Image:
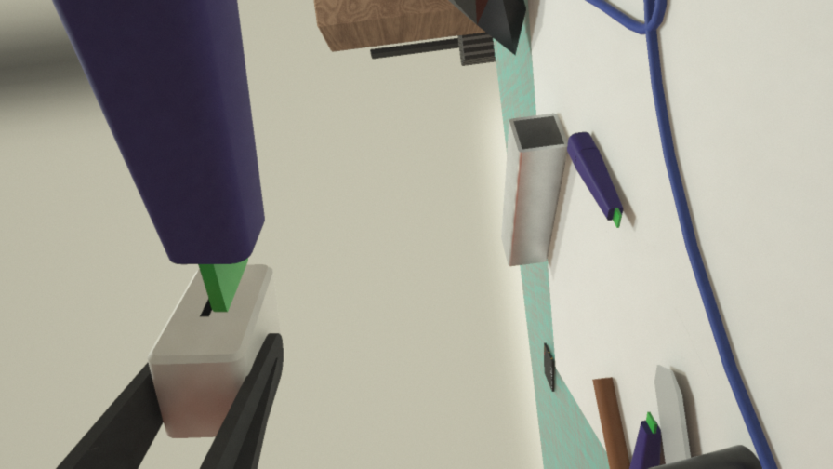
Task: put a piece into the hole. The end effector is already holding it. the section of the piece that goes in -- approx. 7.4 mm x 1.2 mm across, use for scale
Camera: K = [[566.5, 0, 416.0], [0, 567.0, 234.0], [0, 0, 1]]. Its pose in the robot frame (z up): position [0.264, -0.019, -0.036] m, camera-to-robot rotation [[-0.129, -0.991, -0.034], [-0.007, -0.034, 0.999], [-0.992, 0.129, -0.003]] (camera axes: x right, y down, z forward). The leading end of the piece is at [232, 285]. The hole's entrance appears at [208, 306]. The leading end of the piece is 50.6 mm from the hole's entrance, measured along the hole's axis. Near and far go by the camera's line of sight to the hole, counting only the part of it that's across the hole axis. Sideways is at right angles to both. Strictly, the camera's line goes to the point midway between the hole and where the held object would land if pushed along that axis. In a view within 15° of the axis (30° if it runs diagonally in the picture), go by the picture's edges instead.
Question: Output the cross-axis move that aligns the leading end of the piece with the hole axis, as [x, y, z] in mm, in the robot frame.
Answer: [34.1, 65.5, 28.7]
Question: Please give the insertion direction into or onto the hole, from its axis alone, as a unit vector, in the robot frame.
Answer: [-0.90, 0.41, 0.12]
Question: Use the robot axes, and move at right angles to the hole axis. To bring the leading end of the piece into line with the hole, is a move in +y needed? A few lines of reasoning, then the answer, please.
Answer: Move right ≈ -3.3 mm, along [0.03, 0.35, -0.94]
Move away from the camera ≈ 79.2 mm, along [0.43, 0.84, 0.32]
y: -3.3 × 0.35 + 79.2 × 0.84 = 65.4 mm
Final answer: yes
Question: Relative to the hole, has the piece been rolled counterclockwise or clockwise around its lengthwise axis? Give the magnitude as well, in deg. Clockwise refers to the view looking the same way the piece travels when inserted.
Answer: clockwise, 4°
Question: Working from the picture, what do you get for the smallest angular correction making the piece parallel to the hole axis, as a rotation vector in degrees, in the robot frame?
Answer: [2, 1, 9]
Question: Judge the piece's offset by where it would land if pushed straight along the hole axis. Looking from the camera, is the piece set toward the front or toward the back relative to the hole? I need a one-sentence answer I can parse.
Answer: It is set toward the front.
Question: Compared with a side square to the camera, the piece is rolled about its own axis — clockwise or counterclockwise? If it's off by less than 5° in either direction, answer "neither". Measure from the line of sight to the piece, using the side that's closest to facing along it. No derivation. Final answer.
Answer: clockwise
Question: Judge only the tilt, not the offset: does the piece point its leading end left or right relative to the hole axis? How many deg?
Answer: right, 5°
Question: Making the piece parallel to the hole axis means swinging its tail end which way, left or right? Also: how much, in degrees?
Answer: right, 5°
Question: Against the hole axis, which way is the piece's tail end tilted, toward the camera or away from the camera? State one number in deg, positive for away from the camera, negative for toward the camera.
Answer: -8
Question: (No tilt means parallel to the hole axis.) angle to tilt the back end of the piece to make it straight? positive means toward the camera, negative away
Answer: -8°
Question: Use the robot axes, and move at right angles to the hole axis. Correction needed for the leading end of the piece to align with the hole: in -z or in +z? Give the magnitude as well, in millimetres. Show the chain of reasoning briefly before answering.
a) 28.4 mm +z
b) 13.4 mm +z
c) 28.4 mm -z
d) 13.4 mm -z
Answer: Move right ≈ -3.3 mm, along [0.03, 0.35, -0.94]
Move away from the camera ≈ 79.2 mm, along [0.43, 0.84, 0.32]
z: -3.3 × -0.94 + 79.2 × 0.32 = 28.4 mm
Final answer: a
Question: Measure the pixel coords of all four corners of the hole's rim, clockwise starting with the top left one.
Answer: [208, 297], [218, 297], [209, 316], [199, 316]
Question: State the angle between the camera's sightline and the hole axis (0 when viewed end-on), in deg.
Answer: 58°
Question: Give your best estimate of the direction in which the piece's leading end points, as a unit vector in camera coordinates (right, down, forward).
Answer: [0.01, 0.81, 0.59]
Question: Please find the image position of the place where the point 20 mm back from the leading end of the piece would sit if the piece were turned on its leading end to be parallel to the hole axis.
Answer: [196, 58]
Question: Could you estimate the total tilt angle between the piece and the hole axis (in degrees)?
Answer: 10°
